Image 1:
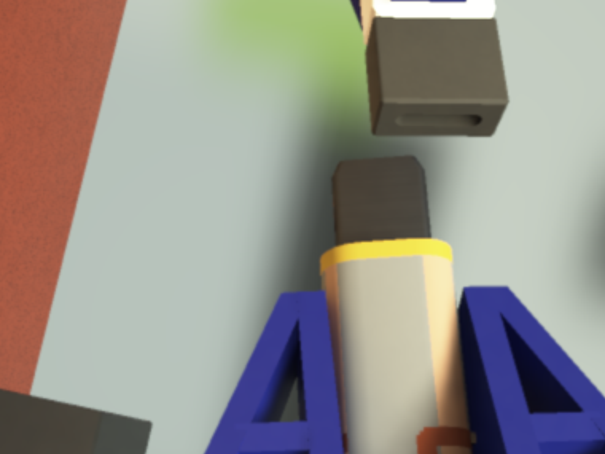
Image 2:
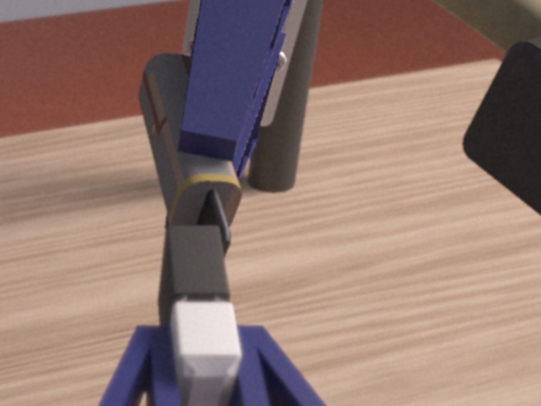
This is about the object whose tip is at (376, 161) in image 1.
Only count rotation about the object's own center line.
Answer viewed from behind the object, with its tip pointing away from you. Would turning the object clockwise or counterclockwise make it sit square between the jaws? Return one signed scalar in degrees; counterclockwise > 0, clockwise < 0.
-6
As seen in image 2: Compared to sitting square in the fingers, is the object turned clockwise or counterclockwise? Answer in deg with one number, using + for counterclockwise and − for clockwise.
-6
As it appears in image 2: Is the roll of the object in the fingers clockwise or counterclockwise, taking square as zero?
Clockwise
